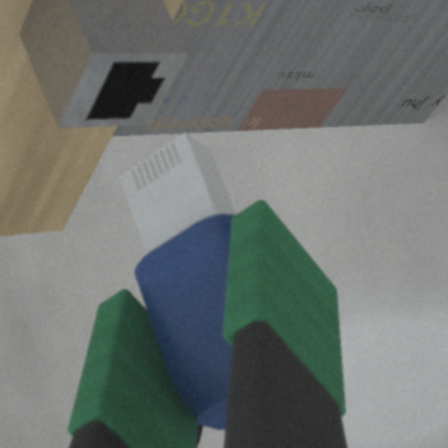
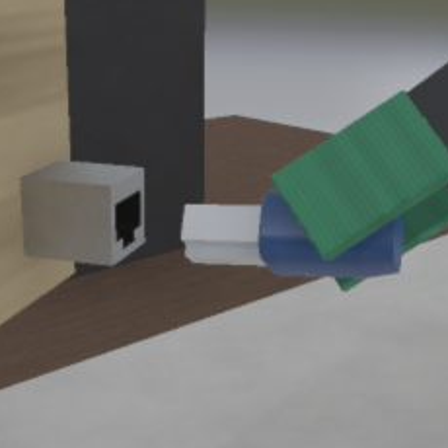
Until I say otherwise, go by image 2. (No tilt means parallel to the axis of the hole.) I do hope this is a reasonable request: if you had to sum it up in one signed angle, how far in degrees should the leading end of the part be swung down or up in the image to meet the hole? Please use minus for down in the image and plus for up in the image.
+3.9°
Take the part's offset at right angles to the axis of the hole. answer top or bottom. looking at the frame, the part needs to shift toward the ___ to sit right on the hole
top
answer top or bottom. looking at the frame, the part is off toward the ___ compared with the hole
bottom
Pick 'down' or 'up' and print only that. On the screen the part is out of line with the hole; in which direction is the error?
down
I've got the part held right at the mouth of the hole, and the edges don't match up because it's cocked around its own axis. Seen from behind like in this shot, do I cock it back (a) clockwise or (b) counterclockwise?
b
